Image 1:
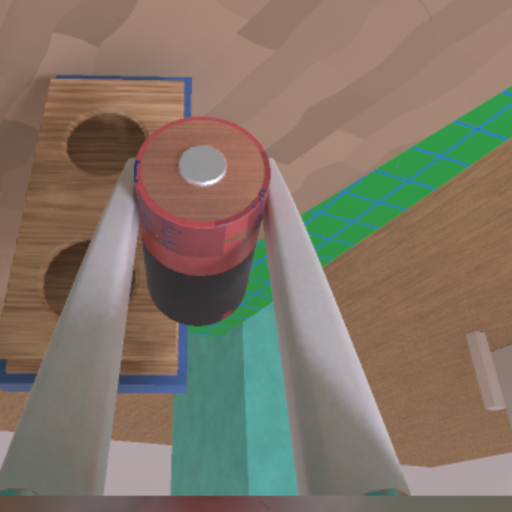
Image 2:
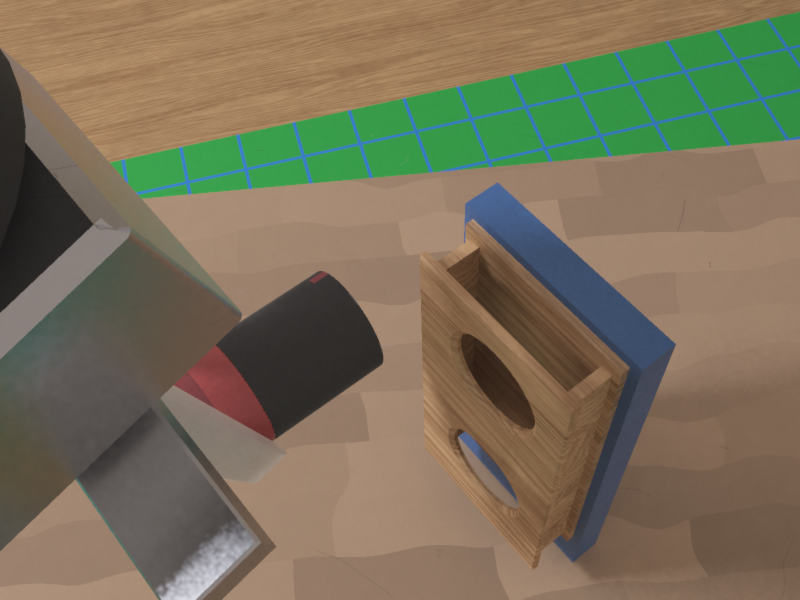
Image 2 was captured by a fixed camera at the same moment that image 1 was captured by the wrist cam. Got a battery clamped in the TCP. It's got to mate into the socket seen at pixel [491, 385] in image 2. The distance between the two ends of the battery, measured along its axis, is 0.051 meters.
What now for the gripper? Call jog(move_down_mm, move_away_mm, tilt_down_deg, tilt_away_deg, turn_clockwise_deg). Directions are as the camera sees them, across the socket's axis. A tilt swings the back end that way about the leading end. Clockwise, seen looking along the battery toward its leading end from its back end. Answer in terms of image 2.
jog(31.2, -6.2, 0, 0, 0)
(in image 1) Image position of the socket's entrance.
(89, 277)
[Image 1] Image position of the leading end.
(197, 278)
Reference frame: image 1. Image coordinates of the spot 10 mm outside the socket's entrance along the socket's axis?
(84, 262)
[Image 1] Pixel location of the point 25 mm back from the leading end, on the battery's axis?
(199, 231)
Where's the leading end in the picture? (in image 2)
(350, 318)
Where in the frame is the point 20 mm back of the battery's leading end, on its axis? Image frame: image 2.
(278, 366)
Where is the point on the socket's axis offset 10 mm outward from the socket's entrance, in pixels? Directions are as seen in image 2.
(457, 410)
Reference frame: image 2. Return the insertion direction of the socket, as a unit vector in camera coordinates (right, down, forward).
[0.79, -0.53, 0.31]
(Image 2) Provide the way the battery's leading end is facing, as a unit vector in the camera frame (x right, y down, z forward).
[0.79, -0.53, 0.31]
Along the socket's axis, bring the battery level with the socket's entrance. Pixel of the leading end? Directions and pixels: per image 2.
(406, 280)
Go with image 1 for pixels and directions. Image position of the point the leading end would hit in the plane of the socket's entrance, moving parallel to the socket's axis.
(196, 302)
